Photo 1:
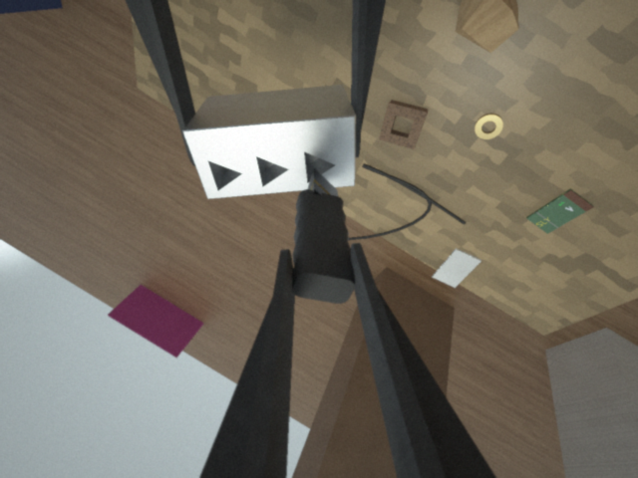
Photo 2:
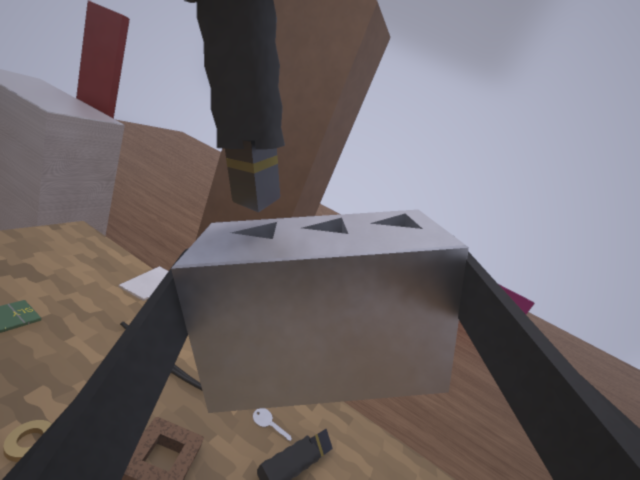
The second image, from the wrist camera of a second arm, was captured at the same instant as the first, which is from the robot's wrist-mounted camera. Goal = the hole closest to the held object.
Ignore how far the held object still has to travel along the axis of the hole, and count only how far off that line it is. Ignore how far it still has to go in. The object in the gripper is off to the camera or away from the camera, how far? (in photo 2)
Away from the camera, 7.0 mm.

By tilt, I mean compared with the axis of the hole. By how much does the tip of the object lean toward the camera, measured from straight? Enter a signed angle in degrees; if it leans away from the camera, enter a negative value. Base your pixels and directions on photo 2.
-3°

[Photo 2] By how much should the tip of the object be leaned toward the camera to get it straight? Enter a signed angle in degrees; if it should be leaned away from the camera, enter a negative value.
3°

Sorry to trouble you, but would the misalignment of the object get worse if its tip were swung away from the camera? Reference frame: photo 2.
Yes
